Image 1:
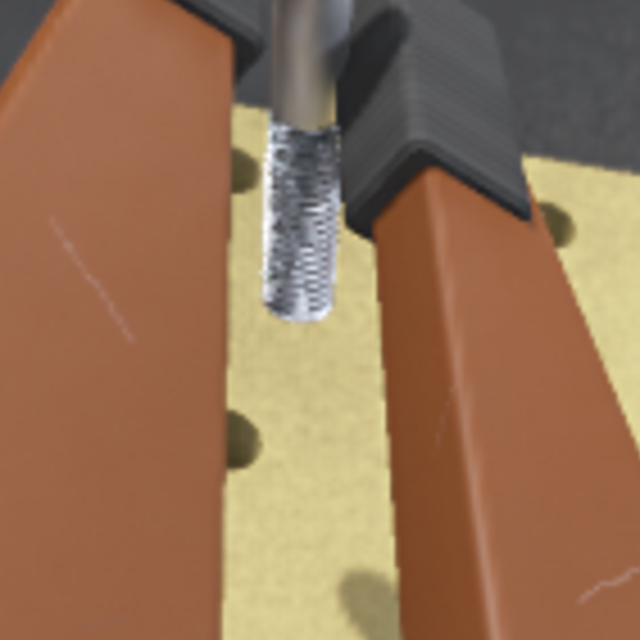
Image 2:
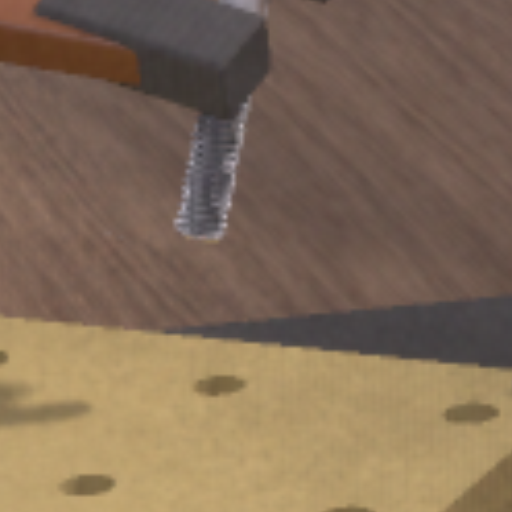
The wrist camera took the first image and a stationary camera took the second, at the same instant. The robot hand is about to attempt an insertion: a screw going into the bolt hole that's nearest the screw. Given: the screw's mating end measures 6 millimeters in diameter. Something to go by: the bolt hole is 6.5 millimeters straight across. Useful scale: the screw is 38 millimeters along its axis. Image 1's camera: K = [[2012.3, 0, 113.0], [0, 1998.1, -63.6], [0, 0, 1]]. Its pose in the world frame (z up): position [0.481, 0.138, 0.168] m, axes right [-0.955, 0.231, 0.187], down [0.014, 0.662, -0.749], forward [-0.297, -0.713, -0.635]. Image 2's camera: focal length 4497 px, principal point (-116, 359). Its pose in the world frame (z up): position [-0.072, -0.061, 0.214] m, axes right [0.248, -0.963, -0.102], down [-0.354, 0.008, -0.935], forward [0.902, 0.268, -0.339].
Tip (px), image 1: (297, 301)
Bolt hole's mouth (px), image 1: (226, 438)
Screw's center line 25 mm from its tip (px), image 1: (310, 42)
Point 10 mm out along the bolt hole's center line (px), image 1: (252, 369)
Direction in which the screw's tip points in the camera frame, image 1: [0.00, 0.88, 0.48]
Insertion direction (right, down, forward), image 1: [-0.19, 0.75, 0.64]
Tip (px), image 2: (199, 234)
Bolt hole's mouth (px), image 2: (218, 385)
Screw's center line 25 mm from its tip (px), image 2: (239, 28)
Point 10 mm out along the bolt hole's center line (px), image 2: (212, 306)
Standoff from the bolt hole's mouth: 19.6 mm
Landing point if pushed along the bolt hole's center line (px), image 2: (212, 389)
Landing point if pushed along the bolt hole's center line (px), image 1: (242, 442)

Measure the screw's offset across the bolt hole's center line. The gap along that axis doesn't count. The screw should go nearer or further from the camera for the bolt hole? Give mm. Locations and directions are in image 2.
Further, 1.2 mm.

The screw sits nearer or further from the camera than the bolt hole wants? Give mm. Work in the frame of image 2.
Nearer, 1.2 mm.

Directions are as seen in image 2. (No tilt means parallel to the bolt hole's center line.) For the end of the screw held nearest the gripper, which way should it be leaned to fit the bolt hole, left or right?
left

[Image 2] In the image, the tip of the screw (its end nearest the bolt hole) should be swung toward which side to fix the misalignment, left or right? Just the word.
right

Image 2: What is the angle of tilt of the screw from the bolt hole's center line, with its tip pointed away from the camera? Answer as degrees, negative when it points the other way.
-5

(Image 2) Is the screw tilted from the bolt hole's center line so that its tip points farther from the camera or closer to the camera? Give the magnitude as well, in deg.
Closer, 5°

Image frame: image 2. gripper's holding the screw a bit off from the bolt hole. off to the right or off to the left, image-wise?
to the left

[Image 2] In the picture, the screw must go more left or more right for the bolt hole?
More right
